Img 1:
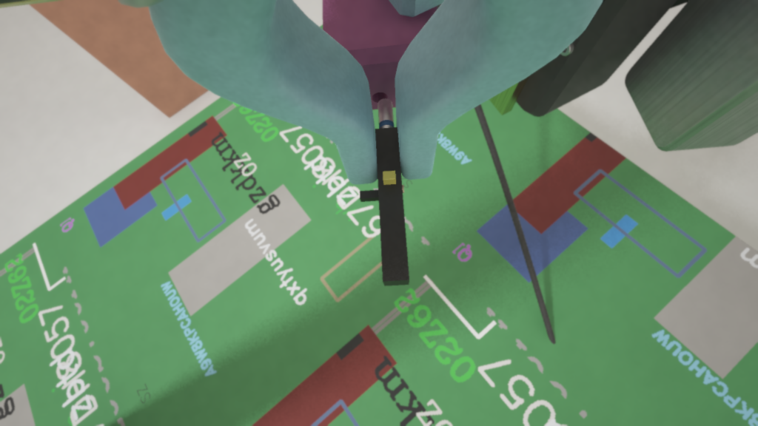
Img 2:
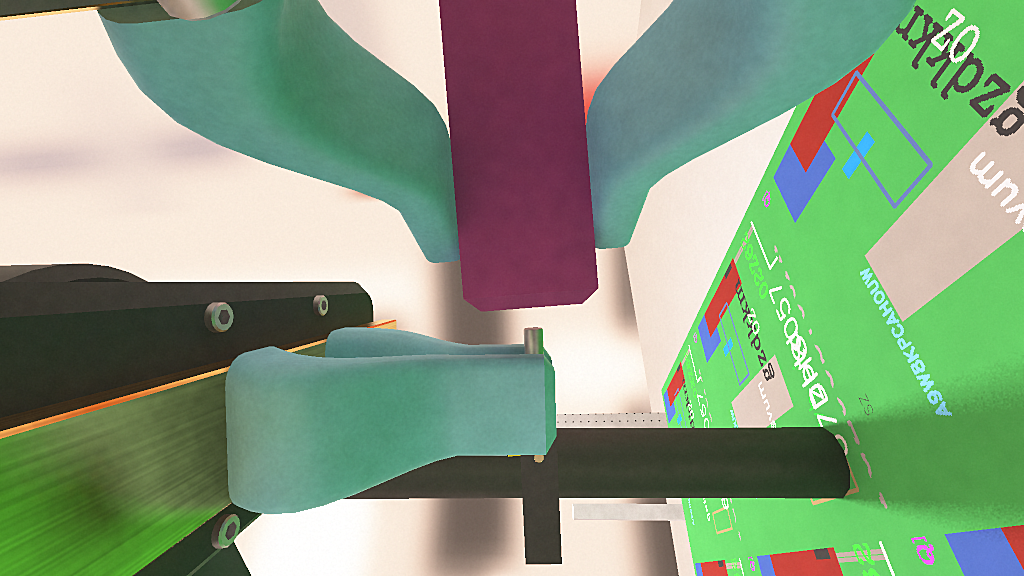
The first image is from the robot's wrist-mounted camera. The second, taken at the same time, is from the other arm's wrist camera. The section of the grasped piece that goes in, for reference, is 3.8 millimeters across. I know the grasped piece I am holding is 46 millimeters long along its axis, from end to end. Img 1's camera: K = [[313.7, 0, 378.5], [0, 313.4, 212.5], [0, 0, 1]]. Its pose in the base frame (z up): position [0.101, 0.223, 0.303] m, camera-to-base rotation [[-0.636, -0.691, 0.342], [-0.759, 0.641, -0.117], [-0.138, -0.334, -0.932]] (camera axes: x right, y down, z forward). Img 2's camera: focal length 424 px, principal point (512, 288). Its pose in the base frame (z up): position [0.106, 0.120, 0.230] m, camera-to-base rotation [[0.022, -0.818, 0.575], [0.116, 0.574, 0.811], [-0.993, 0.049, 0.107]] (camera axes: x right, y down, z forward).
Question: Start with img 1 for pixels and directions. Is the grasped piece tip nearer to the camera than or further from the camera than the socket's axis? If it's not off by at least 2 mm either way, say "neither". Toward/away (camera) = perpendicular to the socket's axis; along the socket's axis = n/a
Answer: Nearer

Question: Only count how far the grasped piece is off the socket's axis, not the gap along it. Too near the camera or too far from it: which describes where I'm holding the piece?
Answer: Too near the camera.

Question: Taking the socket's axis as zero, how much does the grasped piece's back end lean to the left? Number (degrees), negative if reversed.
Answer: 1

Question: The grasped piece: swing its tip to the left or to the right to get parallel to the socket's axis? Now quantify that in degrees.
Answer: 1° left

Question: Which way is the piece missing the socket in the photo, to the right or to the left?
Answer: It's missing it to the right.

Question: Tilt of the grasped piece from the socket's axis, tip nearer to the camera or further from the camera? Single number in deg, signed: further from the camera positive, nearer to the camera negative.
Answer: 2

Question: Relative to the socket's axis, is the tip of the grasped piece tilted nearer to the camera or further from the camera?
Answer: Further
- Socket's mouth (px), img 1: (379, 97)
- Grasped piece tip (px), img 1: (385, 103)
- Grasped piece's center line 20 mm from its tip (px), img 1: (389, 171)
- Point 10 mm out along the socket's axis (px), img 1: (382, 128)
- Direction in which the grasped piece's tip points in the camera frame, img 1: [-0.04, -0.94, 0.35]
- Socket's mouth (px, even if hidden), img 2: (549, 302)
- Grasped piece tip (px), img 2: (533, 328)
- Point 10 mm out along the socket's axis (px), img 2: (553, 351)
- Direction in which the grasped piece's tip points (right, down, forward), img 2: [-0.05, -1.00, -0.04]
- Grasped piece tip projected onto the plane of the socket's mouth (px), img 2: (531, 304)
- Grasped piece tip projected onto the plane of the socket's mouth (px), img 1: (383, 88)

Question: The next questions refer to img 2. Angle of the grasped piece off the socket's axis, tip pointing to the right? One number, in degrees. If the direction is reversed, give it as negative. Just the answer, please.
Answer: 2
